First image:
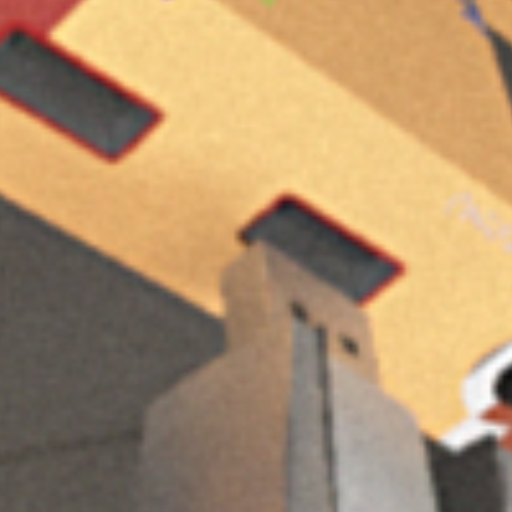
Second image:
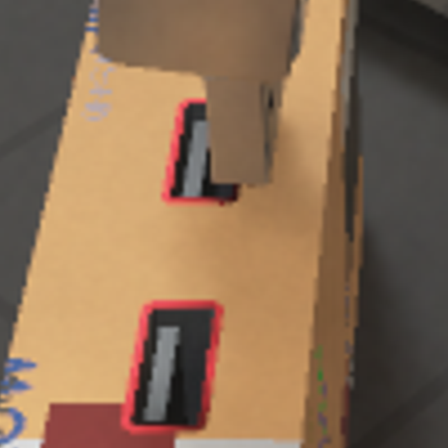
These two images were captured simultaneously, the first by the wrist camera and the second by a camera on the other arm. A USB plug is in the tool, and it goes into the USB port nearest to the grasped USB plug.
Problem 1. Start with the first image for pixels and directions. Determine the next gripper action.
Swing the USB plug's rear end 2° right, pivoting on its tip. Move the USB plug 3 mm right and 2 mm toward the camera. Then slide it straight in.
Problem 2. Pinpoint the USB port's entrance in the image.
(323, 252)
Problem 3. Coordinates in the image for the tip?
(295, 292)
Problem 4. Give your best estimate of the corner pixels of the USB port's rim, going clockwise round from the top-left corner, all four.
(241, 235), (286, 196), (401, 269), (357, 305)
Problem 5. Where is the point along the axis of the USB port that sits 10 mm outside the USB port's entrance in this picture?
(344, 350)
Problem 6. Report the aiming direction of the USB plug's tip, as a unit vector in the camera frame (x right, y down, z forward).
[-0.11, -0.75, 0.65]
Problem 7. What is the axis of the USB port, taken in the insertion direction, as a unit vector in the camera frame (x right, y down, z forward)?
[-0.15, -0.76, 0.63]
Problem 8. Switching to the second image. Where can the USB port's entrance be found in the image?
(207, 150)
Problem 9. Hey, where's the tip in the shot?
(248, 135)
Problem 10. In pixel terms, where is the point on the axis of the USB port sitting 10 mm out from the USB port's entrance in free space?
(199, 47)
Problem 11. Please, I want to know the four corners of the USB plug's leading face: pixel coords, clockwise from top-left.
(228, 86), (284, 87), (269, 187), (211, 186)
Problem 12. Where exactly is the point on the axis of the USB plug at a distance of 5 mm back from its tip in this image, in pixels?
(245, 86)
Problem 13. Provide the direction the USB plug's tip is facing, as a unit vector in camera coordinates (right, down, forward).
[0.00, 0.80, 0.60]
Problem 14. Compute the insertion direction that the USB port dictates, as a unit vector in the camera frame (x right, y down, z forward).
[0.01, 0.83, 0.55]
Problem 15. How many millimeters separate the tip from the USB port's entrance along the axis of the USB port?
1 mm
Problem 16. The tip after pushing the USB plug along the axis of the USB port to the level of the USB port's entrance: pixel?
(249, 150)
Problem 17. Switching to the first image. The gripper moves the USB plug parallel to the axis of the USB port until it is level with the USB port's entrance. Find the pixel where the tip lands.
(292, 278)
